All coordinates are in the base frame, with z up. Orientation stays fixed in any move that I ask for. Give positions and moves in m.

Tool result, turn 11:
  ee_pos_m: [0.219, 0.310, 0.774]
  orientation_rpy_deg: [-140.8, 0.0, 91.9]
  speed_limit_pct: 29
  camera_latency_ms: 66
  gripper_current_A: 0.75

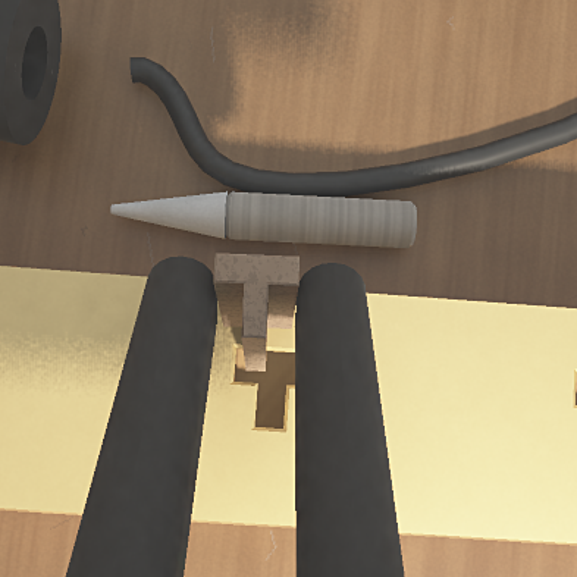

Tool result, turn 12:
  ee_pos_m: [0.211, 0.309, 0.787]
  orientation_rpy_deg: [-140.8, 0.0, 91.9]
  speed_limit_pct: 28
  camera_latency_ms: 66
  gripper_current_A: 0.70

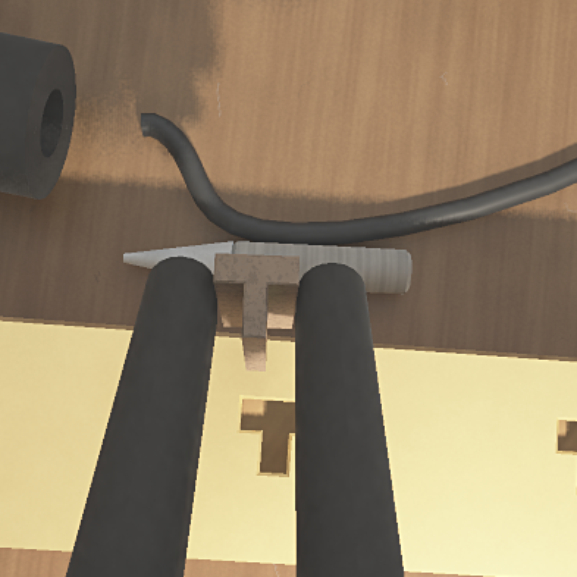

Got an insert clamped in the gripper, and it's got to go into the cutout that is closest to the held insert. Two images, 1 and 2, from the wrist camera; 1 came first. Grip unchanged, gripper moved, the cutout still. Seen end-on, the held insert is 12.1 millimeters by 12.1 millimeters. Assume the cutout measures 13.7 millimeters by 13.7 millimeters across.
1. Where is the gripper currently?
[0.211, 0.309, 0.787]
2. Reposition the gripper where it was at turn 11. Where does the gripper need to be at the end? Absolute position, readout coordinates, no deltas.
[0.219, 0.310, 0.774]
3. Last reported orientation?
[-140.8, 0.0, 91.9]
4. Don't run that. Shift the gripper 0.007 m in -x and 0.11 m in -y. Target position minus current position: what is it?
[-0.007, -0.110, 0.000]
